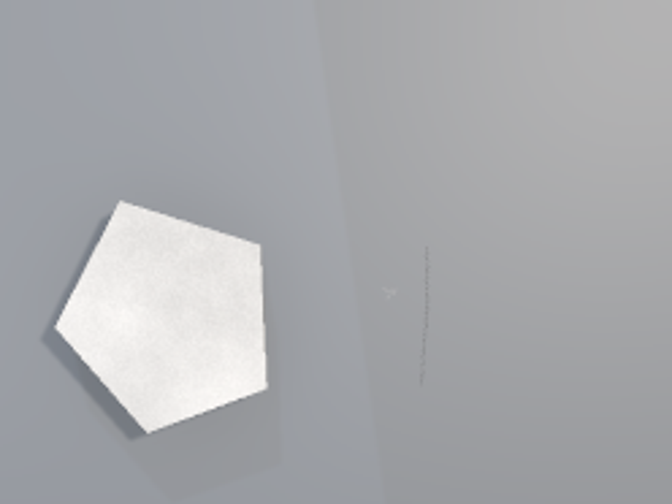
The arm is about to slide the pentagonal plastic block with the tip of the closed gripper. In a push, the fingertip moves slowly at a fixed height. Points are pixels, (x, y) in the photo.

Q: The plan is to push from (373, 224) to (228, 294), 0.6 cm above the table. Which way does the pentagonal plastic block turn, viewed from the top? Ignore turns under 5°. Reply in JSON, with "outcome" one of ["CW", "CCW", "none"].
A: {"outcome": "none"}
